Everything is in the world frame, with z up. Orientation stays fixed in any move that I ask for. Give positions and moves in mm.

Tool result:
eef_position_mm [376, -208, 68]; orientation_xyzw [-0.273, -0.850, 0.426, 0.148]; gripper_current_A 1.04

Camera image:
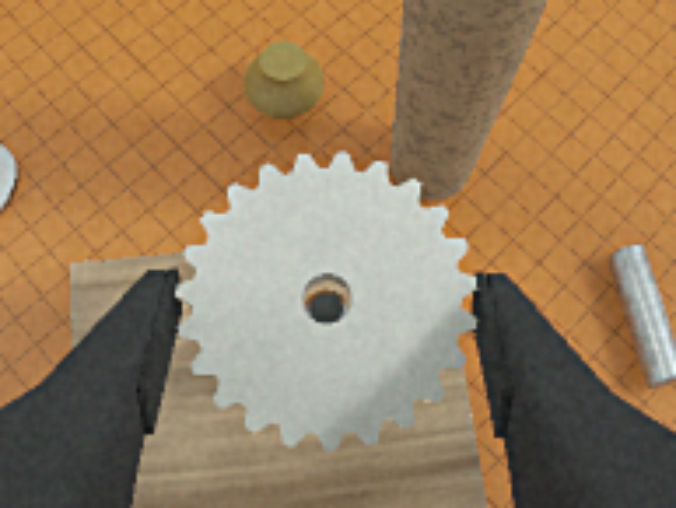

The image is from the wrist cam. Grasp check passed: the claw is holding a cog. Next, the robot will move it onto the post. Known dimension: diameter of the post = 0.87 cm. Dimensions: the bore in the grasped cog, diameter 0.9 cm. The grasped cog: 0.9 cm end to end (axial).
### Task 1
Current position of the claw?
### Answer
[376, -208, 68]
